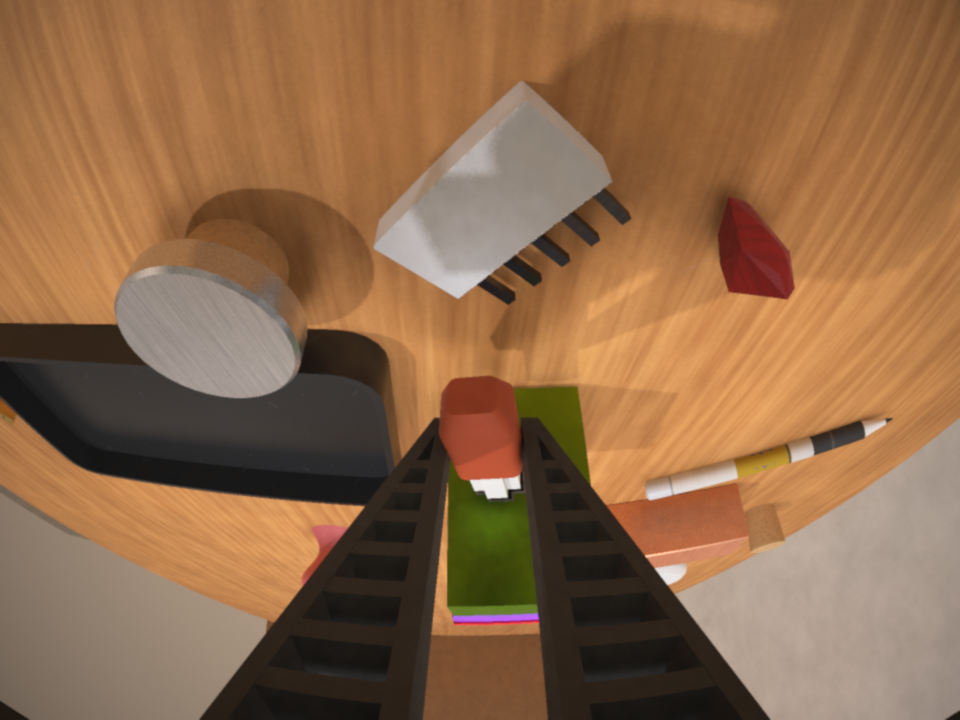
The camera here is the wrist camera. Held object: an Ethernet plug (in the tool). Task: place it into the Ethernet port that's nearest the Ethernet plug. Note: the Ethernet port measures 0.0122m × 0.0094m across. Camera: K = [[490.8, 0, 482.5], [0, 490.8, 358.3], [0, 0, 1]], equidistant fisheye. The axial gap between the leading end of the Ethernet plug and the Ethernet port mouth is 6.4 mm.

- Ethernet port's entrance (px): (500, 479)
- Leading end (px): (497, 478)
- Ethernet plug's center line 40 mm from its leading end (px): (472, 397)
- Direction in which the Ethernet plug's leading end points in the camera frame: [0.14, 0.58, 0.80]
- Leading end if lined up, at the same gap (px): (500, 470)
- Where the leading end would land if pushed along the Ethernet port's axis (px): (497, 487)
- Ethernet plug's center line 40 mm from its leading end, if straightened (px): (497, 395)

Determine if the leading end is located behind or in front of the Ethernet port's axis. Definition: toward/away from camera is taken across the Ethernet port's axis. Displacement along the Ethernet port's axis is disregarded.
In front

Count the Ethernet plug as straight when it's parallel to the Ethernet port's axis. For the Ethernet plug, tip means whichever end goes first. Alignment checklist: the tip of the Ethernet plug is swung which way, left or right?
right

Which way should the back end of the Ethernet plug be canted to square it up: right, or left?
It should be canted right.

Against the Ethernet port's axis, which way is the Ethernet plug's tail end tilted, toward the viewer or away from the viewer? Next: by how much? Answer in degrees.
0 deg

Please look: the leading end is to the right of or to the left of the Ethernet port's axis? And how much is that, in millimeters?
Left, 0.8 mm
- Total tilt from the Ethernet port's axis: 7 deg
